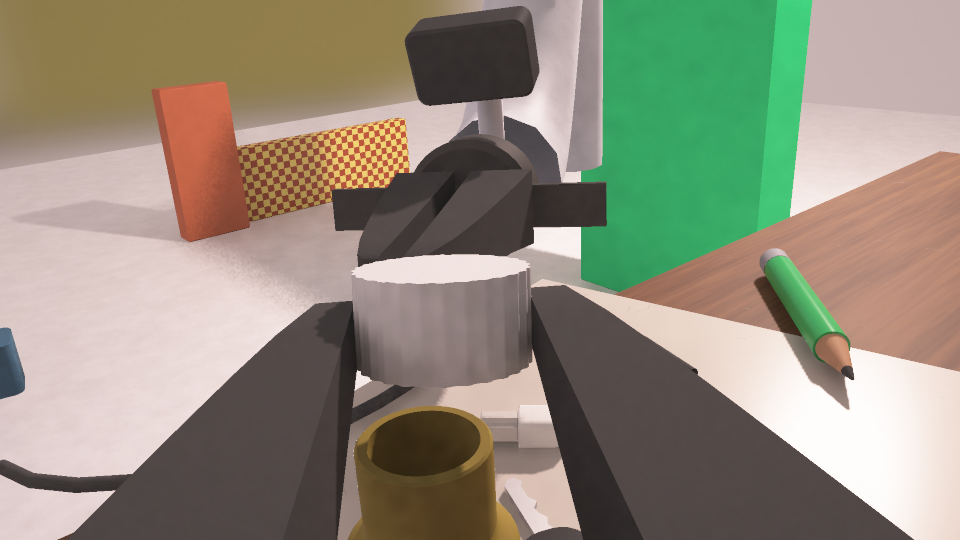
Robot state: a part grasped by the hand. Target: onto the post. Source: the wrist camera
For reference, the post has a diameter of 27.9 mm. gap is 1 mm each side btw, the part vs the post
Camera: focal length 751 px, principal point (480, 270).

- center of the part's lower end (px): (444, 360)
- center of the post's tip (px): (423, 441)
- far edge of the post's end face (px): (421, 406)
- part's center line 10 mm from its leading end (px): (442, 310)
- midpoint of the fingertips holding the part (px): (442, 313)
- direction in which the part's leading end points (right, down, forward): [0.03, 0.99, 0.16]
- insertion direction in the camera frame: [0.05, 0.93, 0.36]
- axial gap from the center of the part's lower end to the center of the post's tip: 15.9 mm
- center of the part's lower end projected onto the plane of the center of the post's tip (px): (450, 429)

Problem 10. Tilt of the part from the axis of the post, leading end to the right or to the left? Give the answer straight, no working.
left

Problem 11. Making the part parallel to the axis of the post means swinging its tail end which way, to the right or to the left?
left

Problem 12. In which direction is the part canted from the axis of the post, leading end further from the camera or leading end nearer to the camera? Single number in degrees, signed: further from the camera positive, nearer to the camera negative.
-12

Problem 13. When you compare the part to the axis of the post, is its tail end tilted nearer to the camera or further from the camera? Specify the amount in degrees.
12° further

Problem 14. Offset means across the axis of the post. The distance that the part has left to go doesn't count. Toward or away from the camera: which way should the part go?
Toward the camera
